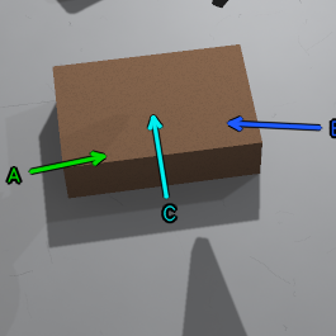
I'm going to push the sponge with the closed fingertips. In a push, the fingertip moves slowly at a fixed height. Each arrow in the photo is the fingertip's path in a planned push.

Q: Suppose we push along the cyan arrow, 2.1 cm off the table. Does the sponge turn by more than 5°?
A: No
